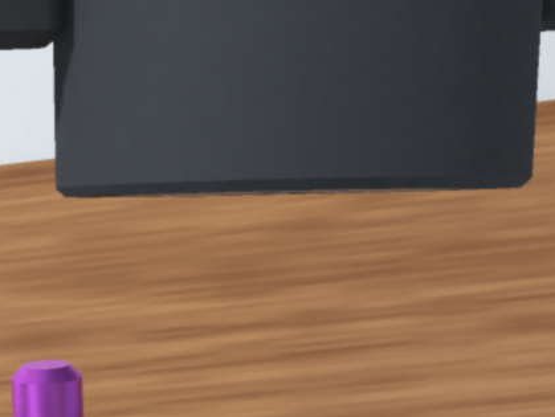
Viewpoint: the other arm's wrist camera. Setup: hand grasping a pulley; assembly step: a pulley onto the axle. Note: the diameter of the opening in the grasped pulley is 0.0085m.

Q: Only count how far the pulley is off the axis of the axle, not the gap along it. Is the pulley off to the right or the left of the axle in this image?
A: The right

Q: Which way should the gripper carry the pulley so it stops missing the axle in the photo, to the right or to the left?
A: It should carry it to the left.

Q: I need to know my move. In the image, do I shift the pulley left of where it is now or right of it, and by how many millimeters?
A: Left of it, 22.1 mm

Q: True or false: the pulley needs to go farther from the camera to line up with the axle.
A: False

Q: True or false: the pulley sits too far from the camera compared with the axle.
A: True

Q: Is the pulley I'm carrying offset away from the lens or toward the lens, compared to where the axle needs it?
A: It's offset away from the lens.

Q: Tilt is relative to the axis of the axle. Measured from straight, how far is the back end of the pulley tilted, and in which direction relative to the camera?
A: 3°, away from the camera

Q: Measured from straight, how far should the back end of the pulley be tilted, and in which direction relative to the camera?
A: 3°, toward the camera
